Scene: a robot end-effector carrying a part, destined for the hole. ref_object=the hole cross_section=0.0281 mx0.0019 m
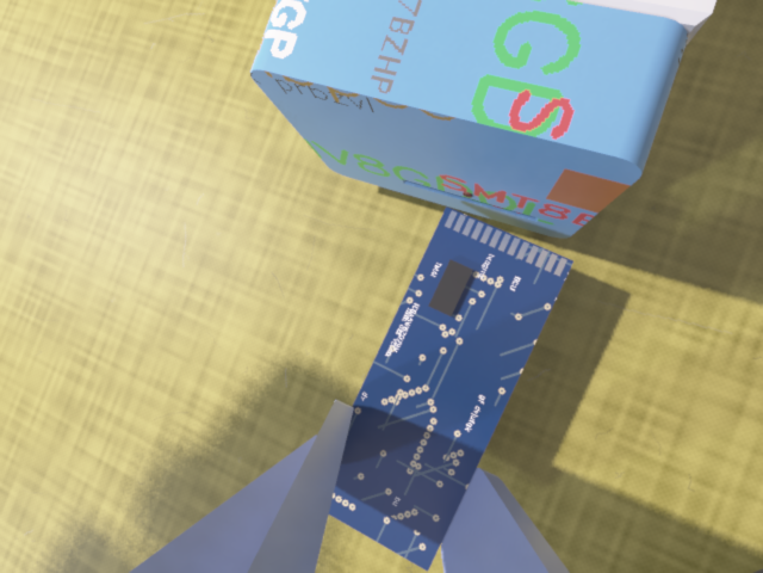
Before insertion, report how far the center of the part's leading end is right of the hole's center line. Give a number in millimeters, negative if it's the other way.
10.0
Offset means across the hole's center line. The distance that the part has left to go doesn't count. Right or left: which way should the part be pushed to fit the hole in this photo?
It should be pushed to the left.
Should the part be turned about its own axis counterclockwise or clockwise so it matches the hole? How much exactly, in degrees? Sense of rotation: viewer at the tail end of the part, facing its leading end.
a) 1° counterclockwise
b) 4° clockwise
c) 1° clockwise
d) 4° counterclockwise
d
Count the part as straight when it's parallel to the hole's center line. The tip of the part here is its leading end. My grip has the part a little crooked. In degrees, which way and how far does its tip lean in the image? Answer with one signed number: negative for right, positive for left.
-6°
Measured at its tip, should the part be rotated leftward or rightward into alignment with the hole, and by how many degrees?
Leftward, 6°
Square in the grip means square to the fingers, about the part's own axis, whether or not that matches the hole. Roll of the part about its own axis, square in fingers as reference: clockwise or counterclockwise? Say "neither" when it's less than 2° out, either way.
counterclockwise
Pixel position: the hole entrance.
[467, 199]
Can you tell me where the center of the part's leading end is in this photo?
[508, 233]
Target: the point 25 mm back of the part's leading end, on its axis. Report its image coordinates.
[456, 342]
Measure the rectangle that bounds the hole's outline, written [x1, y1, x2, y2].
[404, 180, 536, 220]
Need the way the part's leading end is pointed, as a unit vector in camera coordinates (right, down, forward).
[0.43, -0.90, 0.00]
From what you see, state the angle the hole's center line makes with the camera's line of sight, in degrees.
74
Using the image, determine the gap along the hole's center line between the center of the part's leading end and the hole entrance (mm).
4.0
